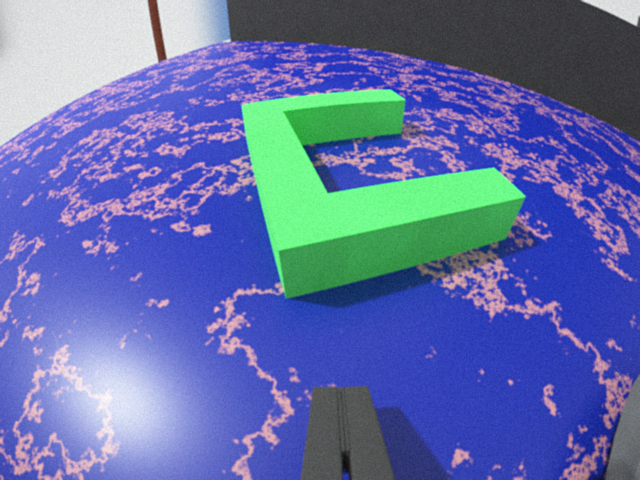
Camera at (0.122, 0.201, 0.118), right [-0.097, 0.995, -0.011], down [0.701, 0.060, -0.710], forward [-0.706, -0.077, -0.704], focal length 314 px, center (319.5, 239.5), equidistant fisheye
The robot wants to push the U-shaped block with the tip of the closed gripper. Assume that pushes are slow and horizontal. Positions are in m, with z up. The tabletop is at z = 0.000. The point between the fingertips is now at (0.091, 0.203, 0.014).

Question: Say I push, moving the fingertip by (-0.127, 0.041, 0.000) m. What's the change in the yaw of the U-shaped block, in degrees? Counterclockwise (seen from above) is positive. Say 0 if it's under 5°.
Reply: 20

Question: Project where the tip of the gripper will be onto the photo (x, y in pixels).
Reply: (418, 183)

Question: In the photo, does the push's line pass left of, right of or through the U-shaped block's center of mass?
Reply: Right of it

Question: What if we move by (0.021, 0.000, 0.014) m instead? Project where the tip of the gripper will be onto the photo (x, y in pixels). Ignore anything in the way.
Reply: (336, 455)

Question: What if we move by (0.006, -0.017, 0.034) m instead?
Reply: (271, 373)

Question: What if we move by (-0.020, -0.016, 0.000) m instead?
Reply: (301, 343)

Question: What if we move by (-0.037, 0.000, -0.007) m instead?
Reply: (345, 316)

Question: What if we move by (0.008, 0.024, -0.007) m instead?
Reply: (407, 426)
